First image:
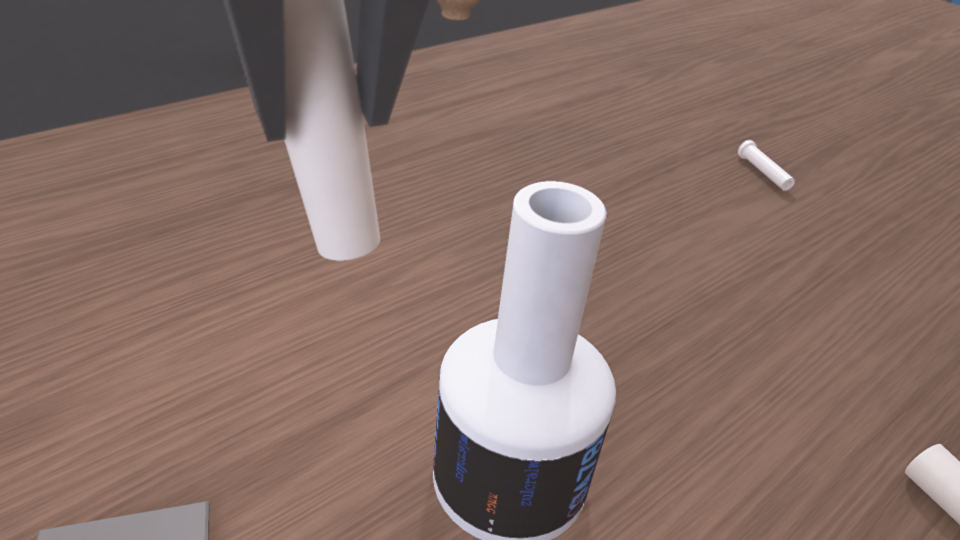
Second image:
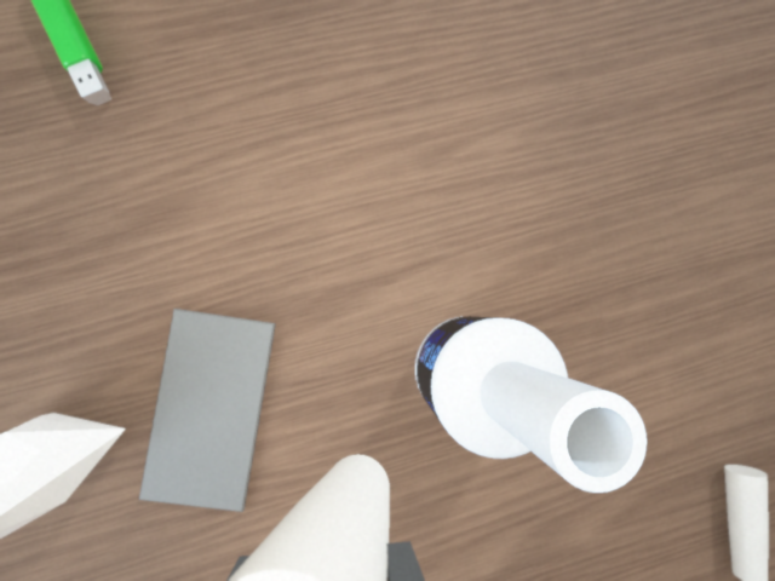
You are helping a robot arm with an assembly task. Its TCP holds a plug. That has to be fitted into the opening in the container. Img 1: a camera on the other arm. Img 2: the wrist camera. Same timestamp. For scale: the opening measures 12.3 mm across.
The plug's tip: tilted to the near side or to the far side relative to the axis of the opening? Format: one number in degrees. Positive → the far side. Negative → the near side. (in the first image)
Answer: -5
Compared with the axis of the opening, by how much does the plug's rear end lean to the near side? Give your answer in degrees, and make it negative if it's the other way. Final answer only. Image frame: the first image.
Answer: -5
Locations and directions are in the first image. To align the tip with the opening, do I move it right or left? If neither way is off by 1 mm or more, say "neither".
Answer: Right
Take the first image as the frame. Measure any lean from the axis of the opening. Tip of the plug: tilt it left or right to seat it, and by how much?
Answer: Left by 10°
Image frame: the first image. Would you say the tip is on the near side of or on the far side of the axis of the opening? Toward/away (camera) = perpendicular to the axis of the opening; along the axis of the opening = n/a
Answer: Near side
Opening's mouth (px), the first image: [560, 205]
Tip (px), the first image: [349, 243]
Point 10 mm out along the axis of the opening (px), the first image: [568, 159]
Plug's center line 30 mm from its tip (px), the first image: [308, 58]
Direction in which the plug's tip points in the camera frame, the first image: [0.08, 0.83, 0.55]
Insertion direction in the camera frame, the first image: [-0.08, 0.78, 0.62]
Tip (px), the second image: [357, 488]
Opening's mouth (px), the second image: [600, 442]
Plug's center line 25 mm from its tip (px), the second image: [326, 564]
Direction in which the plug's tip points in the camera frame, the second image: [0.05, 0.19, 0.98]
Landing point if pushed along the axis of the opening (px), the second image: [357, 478]
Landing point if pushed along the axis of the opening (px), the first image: [349, 262]
